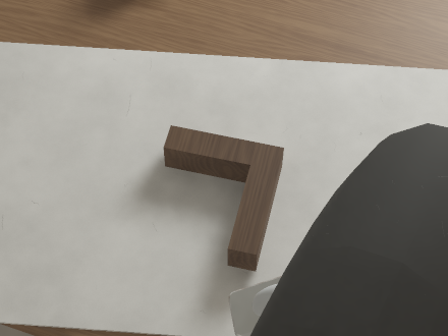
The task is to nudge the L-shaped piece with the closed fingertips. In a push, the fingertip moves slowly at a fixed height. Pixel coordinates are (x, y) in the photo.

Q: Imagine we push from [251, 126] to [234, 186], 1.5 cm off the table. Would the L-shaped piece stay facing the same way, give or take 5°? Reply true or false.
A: true
